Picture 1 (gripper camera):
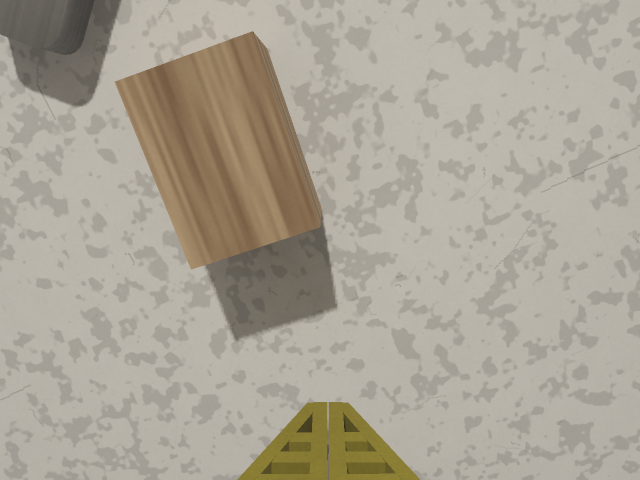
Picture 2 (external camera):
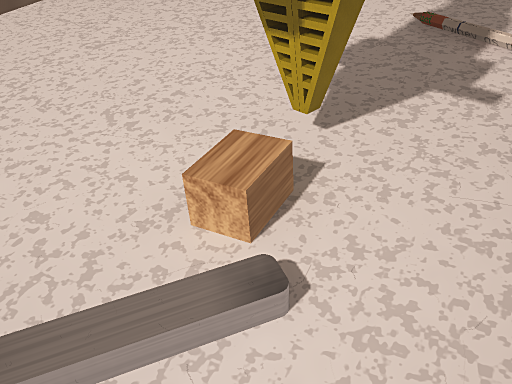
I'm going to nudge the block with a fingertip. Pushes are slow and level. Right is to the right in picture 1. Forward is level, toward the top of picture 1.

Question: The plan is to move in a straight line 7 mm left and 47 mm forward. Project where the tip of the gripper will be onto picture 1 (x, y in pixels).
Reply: (295, 210)

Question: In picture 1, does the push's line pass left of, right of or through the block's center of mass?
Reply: Right of it

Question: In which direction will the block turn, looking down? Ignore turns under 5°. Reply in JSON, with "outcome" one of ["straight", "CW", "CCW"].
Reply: {"outcome": "CCW"}

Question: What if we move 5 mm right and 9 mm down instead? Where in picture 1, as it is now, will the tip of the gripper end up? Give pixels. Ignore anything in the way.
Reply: (347, 399)

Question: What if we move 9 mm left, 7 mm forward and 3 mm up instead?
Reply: (287, 398)
